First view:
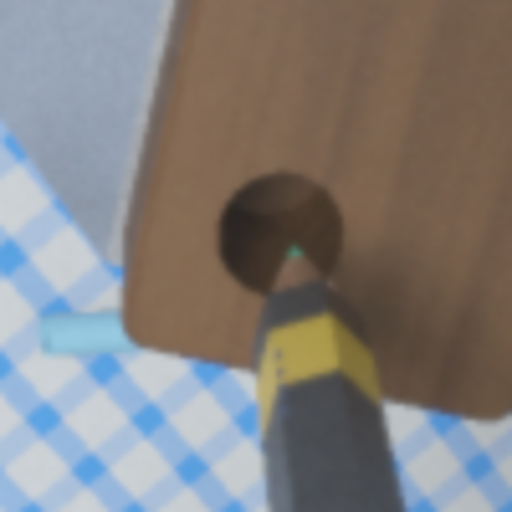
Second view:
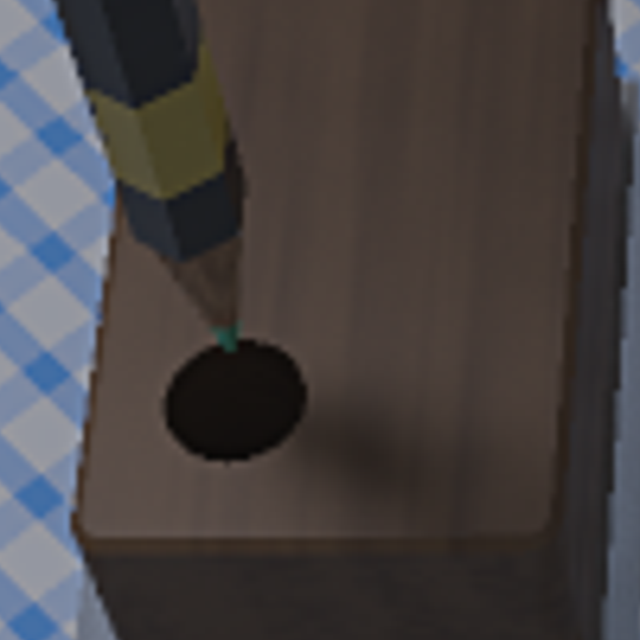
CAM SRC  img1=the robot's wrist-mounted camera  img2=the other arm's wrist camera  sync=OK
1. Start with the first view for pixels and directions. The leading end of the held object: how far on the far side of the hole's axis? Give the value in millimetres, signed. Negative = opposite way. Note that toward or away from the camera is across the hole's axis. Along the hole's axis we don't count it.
0
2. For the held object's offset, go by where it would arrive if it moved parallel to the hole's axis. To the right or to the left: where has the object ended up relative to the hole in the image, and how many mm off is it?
To the right, 1 mm
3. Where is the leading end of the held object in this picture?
(294, 253)
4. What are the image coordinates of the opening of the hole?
(280, 236)
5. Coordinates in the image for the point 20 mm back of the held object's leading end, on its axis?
(307, 333)
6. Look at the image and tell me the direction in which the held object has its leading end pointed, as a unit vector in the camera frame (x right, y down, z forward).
[0.00, -0.56, 0.83]
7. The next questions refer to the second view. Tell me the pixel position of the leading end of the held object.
(231, 348)
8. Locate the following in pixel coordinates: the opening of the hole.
(234, 400)
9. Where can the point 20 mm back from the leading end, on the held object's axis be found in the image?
(189, 209)
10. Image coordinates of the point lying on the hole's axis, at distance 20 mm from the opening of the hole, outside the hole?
(193, 267)
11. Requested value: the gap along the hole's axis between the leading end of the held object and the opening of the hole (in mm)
7 mm
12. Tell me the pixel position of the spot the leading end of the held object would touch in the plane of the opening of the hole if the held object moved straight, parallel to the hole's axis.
(245, 391)
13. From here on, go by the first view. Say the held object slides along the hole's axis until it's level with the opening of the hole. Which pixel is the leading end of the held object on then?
(290, 229)
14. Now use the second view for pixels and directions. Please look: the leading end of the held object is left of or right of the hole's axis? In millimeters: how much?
right, 1 mm
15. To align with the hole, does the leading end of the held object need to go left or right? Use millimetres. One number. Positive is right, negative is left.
-1
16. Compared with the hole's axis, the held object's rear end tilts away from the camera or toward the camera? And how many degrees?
0°
